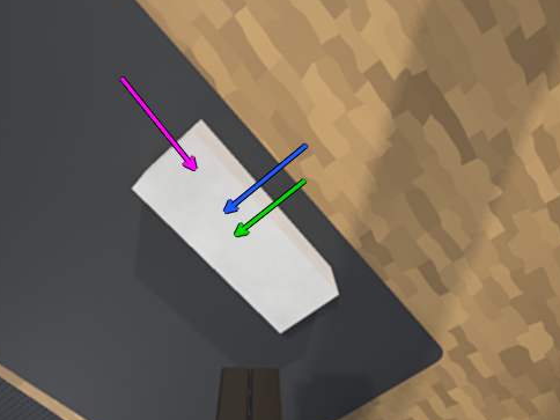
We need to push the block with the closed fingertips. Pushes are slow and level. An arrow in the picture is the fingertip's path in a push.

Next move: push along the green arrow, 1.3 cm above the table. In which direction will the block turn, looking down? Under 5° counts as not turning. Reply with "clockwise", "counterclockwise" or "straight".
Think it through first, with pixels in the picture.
The push goes from (303, 181) to (236, 234).
In the picture, it goes mostly left.
The center of mass is at (243, 232).
The push's line passes through the center of mass.
Pushing left, through the center of mass, slides it with almost no turn.
Answer: straight
